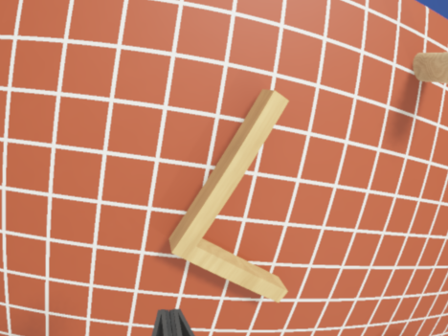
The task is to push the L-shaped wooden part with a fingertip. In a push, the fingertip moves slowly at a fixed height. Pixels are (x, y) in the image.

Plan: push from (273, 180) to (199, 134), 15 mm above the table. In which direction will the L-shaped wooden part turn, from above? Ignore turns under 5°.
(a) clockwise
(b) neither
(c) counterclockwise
c
